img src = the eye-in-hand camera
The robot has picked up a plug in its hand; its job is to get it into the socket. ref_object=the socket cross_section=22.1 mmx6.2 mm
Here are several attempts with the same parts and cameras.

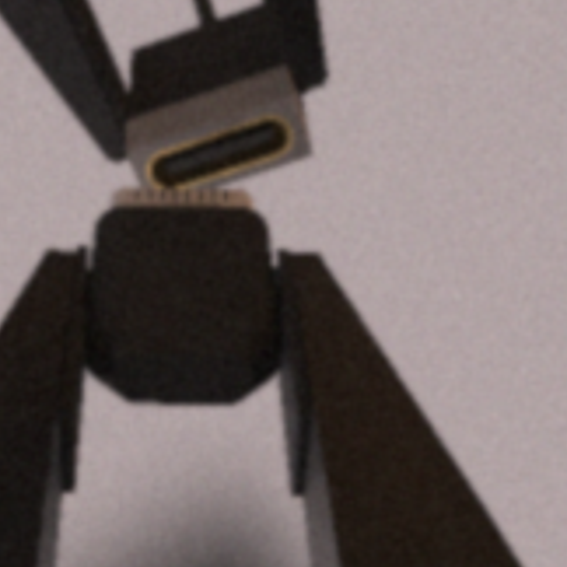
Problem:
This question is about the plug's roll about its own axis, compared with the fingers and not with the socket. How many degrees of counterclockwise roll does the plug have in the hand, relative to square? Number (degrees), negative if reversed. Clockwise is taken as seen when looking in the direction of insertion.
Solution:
0
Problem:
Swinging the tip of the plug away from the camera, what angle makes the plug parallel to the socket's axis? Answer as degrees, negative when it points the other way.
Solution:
-1
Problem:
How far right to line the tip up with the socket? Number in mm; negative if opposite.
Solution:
6.0
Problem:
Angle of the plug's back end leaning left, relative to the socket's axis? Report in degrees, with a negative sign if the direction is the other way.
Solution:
0
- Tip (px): (181, 204)
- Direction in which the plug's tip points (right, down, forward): [0.02, -0.54, 0.84]

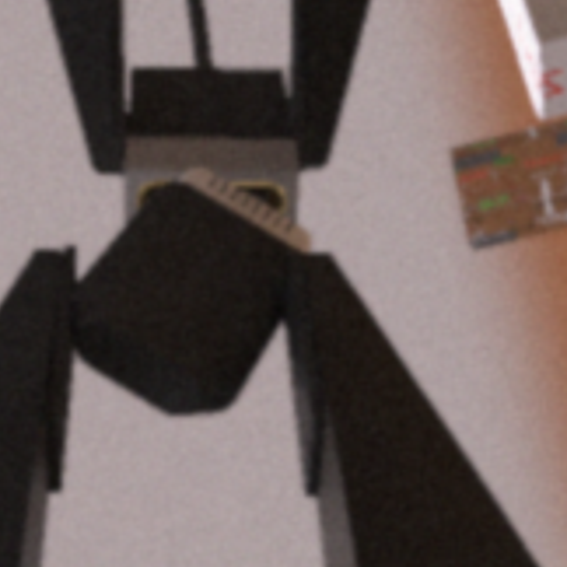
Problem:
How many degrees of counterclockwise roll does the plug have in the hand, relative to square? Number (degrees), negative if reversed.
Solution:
-24
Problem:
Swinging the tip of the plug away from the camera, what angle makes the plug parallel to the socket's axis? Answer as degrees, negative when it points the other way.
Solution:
-3
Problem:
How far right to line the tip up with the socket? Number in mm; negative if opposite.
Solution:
-5.4
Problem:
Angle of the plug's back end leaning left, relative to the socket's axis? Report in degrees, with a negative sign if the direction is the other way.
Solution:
20
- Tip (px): (247, 212)
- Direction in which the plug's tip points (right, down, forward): [0.36, -0.48, 0.80]

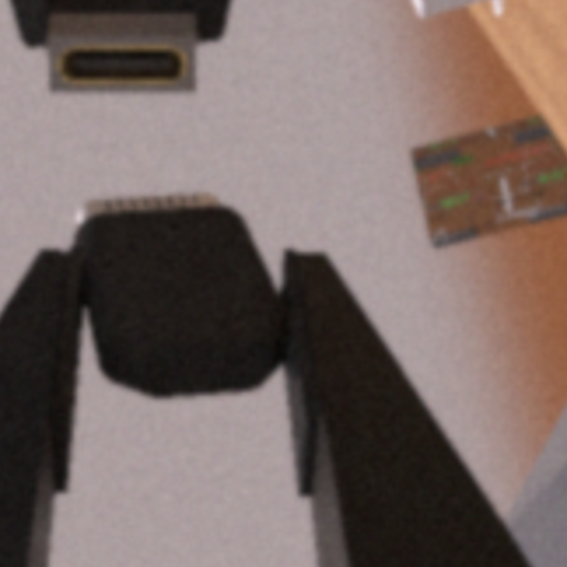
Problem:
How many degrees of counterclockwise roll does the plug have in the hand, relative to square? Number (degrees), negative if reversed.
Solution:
0
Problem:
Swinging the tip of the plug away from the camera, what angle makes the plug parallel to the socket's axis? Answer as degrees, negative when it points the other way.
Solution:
-3
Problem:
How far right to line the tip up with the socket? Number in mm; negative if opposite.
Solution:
-4.3
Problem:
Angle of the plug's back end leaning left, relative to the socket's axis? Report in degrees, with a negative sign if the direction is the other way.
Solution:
-8
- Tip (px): (149, 212)
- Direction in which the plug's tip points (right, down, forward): [-0.14, -0.48, 0.86]

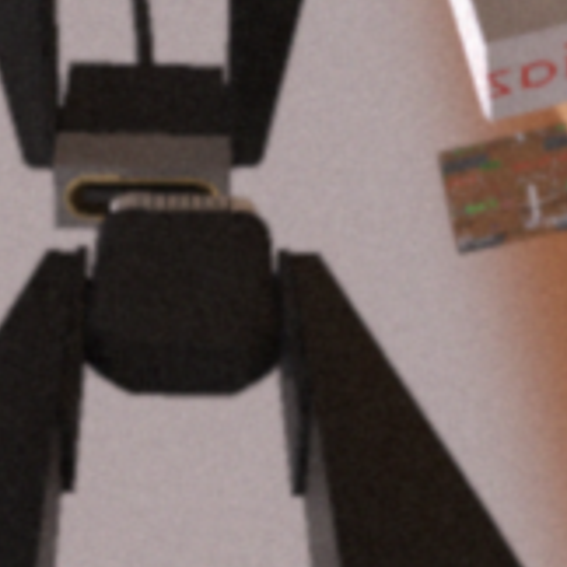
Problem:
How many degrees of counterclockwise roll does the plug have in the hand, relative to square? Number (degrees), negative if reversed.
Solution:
0
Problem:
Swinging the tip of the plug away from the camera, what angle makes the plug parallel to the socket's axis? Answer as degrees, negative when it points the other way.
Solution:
-3
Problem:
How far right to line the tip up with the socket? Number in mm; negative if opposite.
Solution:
-6.4
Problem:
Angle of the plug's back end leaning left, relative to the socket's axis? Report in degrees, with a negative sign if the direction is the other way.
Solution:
1
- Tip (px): (184, 212)
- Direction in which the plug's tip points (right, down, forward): [0.04, -0.49, 0.87]

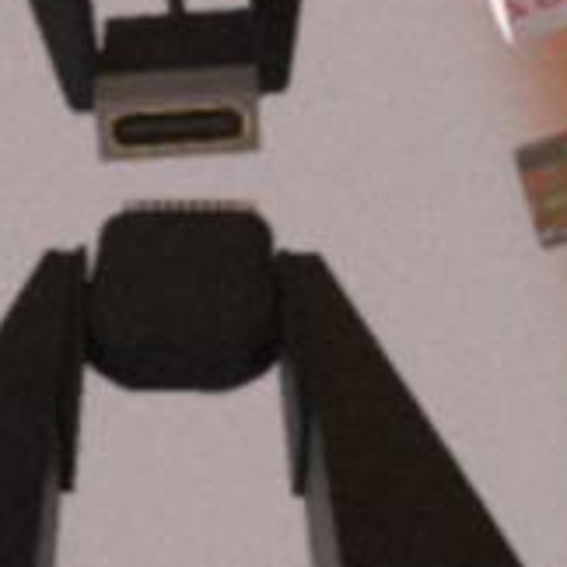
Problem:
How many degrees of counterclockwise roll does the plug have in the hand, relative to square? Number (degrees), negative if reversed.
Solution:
2
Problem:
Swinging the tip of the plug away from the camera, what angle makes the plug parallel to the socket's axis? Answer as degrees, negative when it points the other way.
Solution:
-4
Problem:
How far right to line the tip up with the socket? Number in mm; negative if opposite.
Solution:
-1.6
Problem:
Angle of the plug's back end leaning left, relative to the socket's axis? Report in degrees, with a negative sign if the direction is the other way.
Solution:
1
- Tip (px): (187, 215)
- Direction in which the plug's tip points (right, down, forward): [0.05, -0.46, 0.89]
